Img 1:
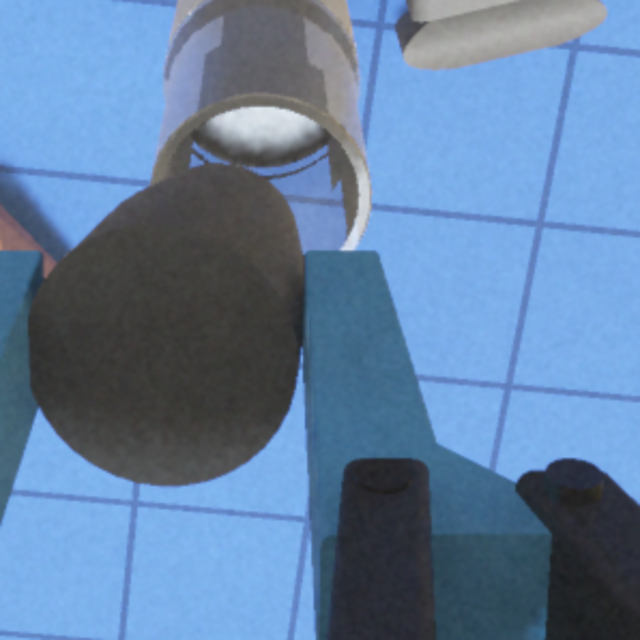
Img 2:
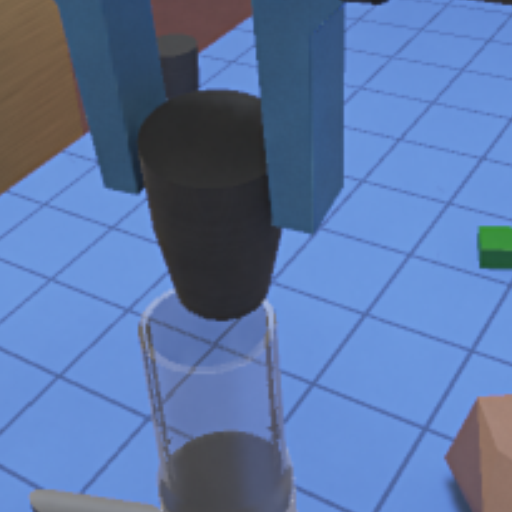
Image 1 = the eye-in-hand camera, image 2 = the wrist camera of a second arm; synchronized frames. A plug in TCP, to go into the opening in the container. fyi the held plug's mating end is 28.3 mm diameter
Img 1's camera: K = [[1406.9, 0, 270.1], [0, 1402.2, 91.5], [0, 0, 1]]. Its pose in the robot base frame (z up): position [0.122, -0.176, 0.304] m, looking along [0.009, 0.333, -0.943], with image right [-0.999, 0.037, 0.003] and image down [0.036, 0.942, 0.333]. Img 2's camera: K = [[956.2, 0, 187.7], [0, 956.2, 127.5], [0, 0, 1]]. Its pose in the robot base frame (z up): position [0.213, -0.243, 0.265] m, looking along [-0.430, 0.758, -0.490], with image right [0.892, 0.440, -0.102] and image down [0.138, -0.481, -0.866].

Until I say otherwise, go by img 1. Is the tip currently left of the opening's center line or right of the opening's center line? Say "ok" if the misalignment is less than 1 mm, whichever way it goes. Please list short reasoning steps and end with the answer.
Tip at [221, 238], opening at [260, 199]
Gap along the axis ≈ 13.7 mm
Pushed straight in, it lands at [223, 198]
Its miss has a component of 36.8 px left
Scale that way ≈ 6.8 px/mm
Offset = 36.8 / 6.8 = 5.4 mm
Answer: Left

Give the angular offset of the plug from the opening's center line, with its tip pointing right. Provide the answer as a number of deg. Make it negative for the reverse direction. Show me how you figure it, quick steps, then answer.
Tip at [221, 238]
30 mm back along its center line: [182, 313]
If it were straight, that would be at [213, 348]
The difference has a component of 31.9 px left
At about 8.52 px/mm, that's 31.9 / 8.52 = 3.7 mm
Its back end leans asin(3.7 / 30) = 7° that way, so its tip points right
Answer: +7

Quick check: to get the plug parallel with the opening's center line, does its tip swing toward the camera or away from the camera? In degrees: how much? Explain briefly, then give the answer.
Tip at [221, 238]
30 mm back along its center line: [182, 313]
If it were straight, that would be at [213, 348]
The difference has a component of 31.4 px toward the camera
At about 7.52 px/mm, that's 31.4 / 7.52 = 4.2 mm
Its back end leans asin(4.2 / 30) = 8° that way, so its tip points away from the camera
Answer: Toward, 8°
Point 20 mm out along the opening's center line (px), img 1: [260, 259]
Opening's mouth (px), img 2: [206, 323]
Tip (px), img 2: [222, 282]
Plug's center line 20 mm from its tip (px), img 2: [218, 220]
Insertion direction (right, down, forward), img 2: [0.10, 0.87, 0.49]
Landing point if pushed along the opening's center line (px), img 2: [227, 329]

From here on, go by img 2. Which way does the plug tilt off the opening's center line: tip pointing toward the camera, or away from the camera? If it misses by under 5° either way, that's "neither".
Away

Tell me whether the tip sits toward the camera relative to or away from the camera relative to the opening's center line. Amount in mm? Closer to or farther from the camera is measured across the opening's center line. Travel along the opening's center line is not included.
Toward, 2.9 mm

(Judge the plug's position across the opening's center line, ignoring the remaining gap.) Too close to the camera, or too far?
Too close.
